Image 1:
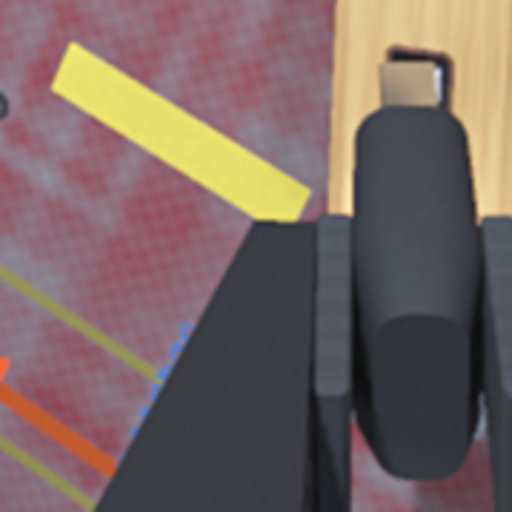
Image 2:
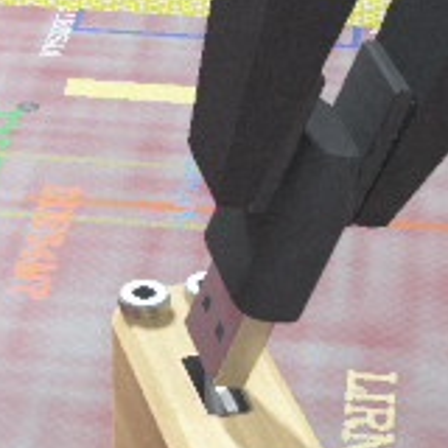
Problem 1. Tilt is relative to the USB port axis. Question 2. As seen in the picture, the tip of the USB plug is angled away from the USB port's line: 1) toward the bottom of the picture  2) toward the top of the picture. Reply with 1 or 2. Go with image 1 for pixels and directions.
2
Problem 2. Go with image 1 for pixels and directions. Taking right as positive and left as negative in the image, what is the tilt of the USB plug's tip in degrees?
-18.0°
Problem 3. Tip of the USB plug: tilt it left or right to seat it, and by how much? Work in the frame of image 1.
Right by 18.0°
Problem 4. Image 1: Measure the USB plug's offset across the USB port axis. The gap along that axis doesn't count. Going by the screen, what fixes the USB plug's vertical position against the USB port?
Bring it lower
